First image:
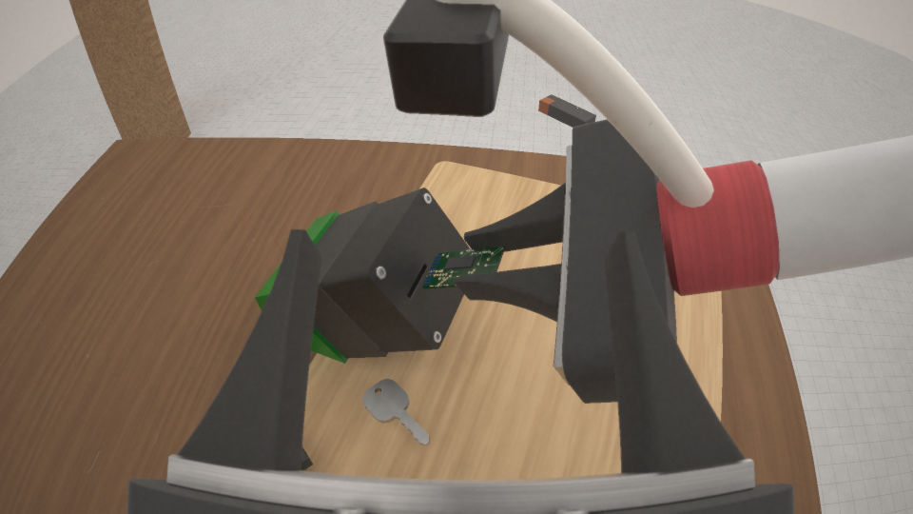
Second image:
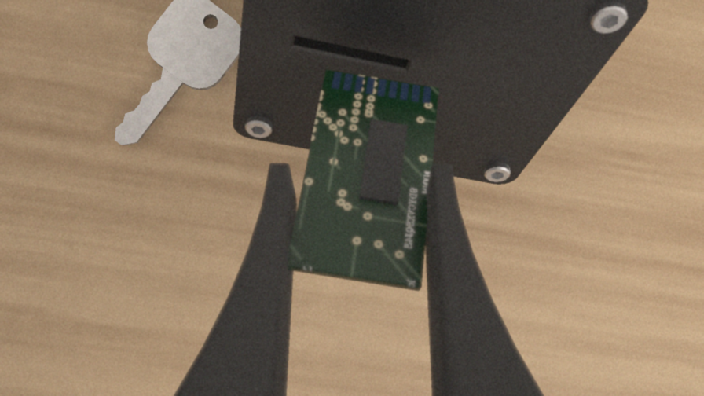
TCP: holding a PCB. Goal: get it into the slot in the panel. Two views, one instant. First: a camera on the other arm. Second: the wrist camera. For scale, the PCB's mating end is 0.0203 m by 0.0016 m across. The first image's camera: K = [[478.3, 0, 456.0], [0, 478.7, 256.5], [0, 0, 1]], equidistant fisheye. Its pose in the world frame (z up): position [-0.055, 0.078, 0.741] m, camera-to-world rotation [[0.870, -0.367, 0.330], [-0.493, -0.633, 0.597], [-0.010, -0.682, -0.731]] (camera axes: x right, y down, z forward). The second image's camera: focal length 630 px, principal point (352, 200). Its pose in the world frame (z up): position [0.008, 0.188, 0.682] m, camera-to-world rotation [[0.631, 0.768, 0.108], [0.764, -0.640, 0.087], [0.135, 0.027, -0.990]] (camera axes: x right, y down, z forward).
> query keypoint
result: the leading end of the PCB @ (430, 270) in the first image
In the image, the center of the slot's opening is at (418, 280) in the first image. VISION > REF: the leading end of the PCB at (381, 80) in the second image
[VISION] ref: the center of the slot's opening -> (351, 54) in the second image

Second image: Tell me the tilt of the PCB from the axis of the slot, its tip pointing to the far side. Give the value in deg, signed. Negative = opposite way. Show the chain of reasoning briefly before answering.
If it were straight, the PCB would be seen about 46° from end-on
It's seen about 50° from end-on
Its tail end leans 50 - 46 = 4° to the far side, so its tip points to the near side
So: -4

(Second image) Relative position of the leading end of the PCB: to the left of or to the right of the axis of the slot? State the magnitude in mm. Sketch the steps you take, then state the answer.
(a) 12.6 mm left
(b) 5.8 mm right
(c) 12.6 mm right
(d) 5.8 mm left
Tip at (381, 80), slot at (351, 54)
Gap along the axis ≈ 4.7 mm
Pushed straight in, it lands at (383, 61)
Its miss has a component of 32.2 px right
Scale that way ≈ 5.53 px/mm
Offset = 32.2 / 5.53 = 5.8 mm
So: b

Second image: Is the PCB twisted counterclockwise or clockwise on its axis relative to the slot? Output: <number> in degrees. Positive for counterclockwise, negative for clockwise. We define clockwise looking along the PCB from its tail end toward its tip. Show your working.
Across its tip, its midline runs from (325, 71) to (438, 90)
Matched to the slot, that would run from (326, 67) to (436, 94)
So it's rolled about 7° counterclockwise
So: +7

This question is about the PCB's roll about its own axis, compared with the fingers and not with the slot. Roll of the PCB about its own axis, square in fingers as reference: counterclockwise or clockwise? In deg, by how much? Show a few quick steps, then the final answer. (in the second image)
Across its tip, its midline runs from (325, 71) to (438, 90)
Square in the fingers, that would run from (325, 75) to (439, 86)
So it's rolled about 6° clockwise
So: Clockwise, 6°

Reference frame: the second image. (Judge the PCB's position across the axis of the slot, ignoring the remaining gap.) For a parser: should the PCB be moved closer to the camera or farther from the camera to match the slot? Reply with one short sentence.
It should be moved closer to the camera.

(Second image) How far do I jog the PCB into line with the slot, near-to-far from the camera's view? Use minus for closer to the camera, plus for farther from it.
-1.2 mm

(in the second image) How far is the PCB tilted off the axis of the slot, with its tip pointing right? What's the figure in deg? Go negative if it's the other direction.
+3

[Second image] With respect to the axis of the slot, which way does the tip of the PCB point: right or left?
Right
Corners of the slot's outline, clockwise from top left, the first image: (425, 263), (427, 266), (410, 298), (407, 295)
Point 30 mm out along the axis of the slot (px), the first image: (468, 271)
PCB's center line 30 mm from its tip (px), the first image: (482, 266)
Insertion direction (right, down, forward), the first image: [-0.78, 0.17, 0.60]
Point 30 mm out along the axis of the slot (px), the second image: (337, 192)
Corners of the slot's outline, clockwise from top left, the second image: (294, 37), (409, 61), (405, 70), (293, 46)
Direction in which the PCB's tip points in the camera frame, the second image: [0.13, -0.86, 0.48]
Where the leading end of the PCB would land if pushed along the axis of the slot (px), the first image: (423, 272)
